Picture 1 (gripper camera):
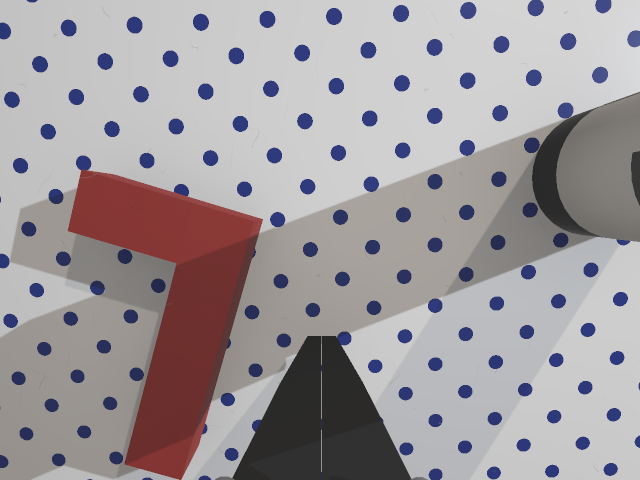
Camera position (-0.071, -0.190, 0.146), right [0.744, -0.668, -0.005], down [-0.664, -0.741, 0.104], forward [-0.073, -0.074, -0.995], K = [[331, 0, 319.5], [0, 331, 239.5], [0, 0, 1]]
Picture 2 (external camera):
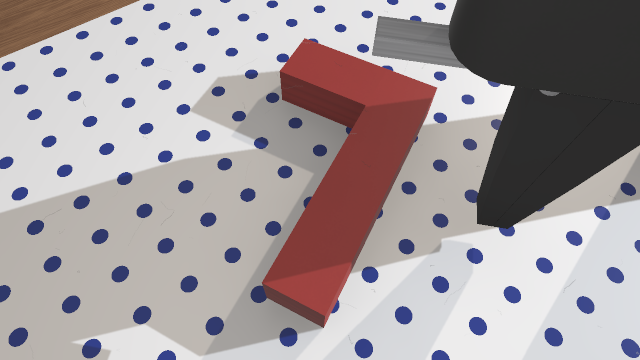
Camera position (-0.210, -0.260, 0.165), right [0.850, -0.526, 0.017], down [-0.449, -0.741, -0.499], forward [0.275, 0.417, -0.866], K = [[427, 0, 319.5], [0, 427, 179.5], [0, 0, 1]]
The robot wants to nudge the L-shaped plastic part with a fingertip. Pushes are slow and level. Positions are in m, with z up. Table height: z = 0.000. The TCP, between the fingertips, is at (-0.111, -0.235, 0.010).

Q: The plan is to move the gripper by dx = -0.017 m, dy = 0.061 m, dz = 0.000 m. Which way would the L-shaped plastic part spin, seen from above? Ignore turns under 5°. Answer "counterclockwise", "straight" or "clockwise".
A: counterclockwise
